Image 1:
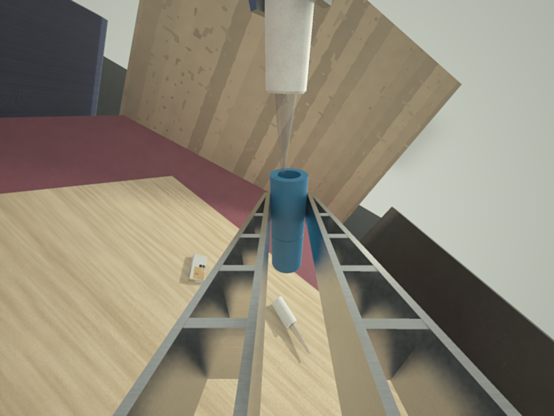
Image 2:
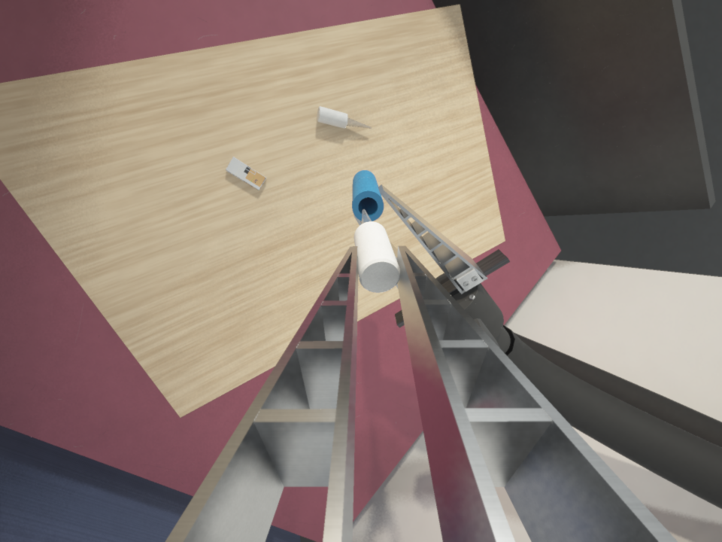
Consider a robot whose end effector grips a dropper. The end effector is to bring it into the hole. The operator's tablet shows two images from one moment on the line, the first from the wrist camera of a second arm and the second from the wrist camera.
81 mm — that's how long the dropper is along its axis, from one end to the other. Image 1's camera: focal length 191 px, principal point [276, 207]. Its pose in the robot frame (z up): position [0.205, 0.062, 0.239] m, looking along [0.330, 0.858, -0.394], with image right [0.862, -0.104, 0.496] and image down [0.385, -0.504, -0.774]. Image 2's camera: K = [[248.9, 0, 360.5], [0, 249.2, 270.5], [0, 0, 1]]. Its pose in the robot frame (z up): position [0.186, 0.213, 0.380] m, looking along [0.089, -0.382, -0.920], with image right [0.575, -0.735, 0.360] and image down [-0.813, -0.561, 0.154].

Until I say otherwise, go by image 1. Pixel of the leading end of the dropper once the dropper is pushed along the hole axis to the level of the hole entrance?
[282, 174]
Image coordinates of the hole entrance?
[289, 174]
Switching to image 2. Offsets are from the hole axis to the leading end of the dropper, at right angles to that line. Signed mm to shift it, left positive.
-3.3 mm
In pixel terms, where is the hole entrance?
[368, 207]
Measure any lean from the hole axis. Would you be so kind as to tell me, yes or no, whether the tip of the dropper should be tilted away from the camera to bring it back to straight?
Yes
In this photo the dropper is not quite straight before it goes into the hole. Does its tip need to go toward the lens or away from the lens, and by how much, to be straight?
Away from the lens, 2.1°
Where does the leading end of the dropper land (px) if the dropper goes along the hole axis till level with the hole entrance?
[363, 210]
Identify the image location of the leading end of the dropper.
[363, 210]
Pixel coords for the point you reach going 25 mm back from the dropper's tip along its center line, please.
[367, 225]
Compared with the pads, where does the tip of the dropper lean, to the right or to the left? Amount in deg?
5.0 degrees left
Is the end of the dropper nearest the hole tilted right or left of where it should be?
left
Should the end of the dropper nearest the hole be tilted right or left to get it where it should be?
right
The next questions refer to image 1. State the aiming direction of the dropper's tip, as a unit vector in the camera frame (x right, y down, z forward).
[-0.02, 0.83, 0.56]
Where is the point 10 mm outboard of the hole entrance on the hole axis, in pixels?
[289, 157]
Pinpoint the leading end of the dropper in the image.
[282, 172]
